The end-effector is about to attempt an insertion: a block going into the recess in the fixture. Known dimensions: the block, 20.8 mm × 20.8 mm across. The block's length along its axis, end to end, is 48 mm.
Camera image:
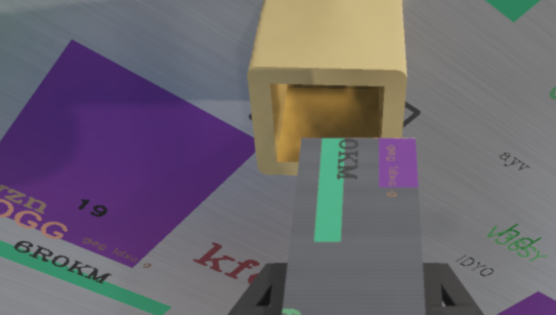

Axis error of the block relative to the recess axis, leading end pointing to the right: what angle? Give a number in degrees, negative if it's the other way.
0

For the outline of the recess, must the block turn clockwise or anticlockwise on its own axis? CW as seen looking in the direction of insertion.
Clockwise

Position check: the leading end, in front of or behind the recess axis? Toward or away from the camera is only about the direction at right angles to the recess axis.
In front

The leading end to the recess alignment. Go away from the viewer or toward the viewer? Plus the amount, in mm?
Away, 8.3 mm

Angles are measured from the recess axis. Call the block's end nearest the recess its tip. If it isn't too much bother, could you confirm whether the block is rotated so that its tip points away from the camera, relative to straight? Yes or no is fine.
No

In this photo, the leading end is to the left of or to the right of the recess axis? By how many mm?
Right, 6.9 mm

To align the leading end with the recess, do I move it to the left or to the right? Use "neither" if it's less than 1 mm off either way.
Left

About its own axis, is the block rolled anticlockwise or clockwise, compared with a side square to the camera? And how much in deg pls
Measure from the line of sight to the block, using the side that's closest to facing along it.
Anticlockwise, 2 deg
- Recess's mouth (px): (327, 125)
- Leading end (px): (359, 172)
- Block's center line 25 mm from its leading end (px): (356, 292)
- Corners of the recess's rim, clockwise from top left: (270, 83), (384, 86), (379, 163), (276, 161)
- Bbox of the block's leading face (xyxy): [301, 137, 415, 204]
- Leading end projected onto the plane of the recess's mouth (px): (360, 99)
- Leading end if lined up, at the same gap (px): (323, 199)
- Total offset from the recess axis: 10.8 mm
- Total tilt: 3 deg
